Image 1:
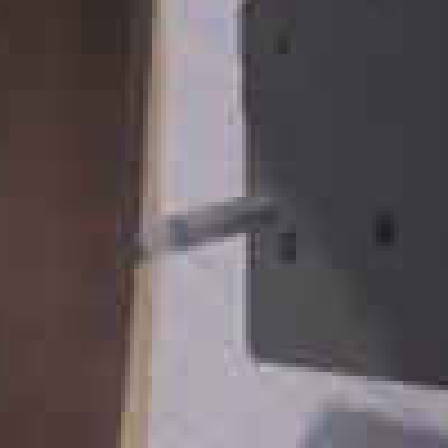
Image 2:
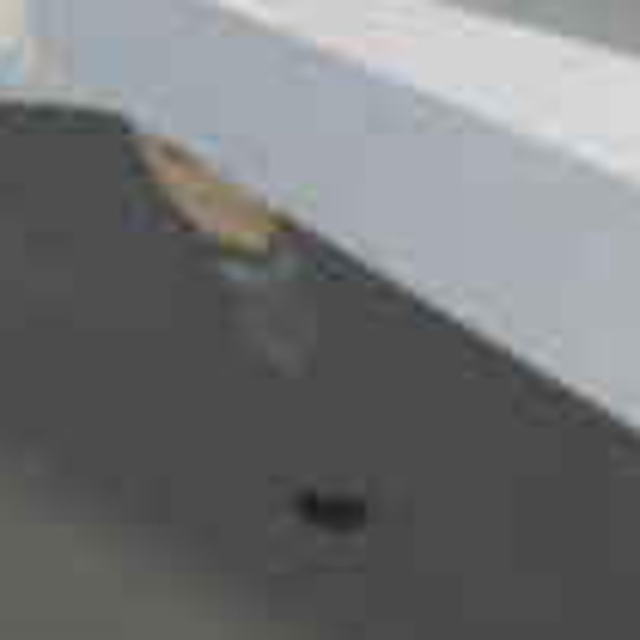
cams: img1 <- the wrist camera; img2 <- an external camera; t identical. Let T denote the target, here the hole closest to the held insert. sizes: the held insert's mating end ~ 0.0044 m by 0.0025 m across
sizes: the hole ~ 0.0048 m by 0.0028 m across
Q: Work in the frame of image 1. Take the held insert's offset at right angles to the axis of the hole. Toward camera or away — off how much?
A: 3.6 mm away from the camera.

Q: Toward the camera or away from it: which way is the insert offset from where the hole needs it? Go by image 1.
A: Away

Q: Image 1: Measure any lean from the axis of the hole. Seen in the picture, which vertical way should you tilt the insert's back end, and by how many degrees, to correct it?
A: Up, 15.2°

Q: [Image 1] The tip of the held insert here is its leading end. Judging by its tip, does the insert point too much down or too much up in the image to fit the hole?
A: up

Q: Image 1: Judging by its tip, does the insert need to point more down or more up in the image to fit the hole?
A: down

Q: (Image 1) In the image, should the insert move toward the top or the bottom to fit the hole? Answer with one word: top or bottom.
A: bottom

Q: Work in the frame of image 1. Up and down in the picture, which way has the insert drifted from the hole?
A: Up

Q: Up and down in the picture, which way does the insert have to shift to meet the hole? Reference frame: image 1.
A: Down

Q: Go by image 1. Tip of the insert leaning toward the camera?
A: Yes
